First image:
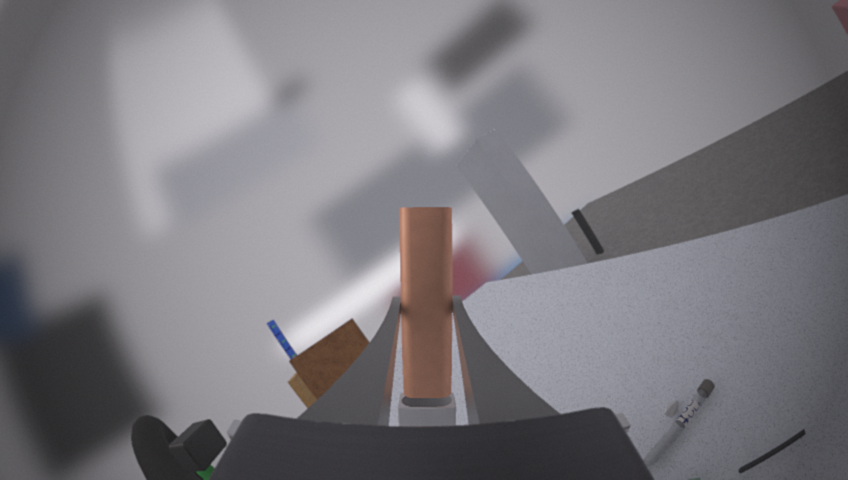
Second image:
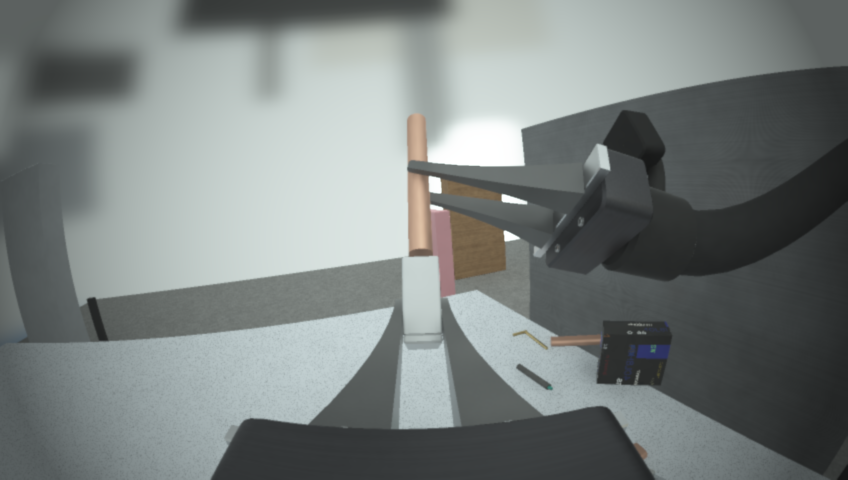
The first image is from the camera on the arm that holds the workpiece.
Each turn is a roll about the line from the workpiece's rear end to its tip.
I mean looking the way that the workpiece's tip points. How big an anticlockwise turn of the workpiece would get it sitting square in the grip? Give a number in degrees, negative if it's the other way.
0.0
